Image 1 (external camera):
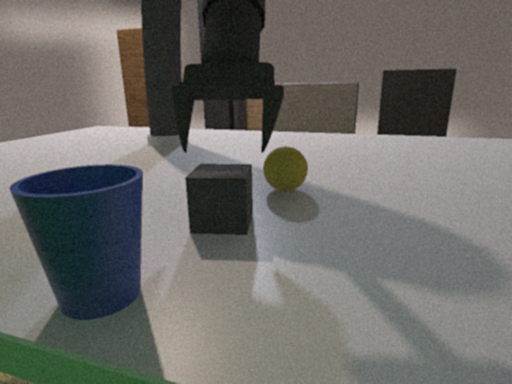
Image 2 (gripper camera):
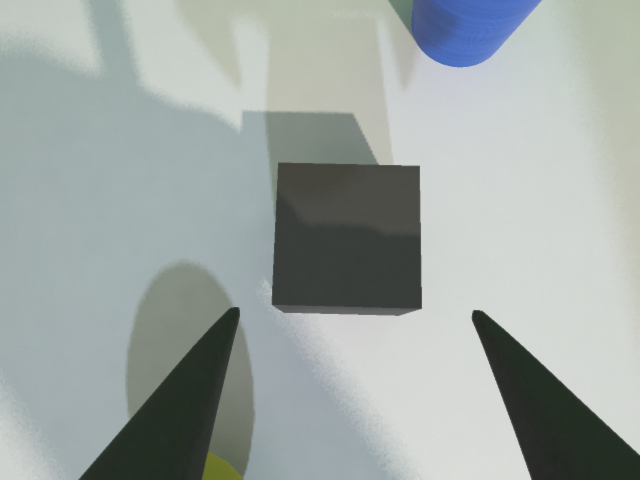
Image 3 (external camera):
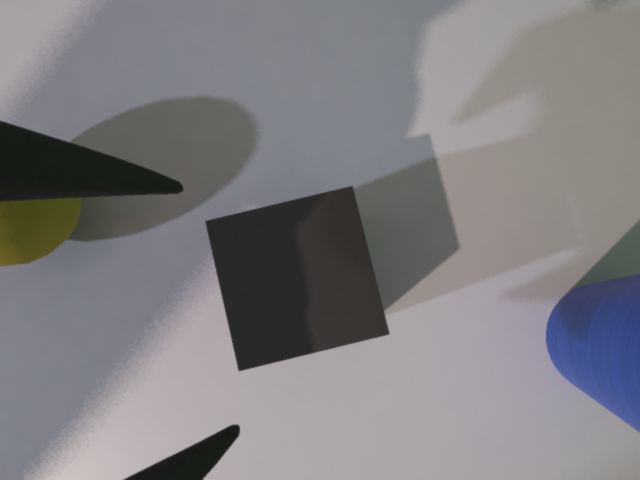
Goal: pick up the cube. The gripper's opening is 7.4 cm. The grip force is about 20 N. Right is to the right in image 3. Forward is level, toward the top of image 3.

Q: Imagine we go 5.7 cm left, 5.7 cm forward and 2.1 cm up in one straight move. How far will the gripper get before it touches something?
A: All the way
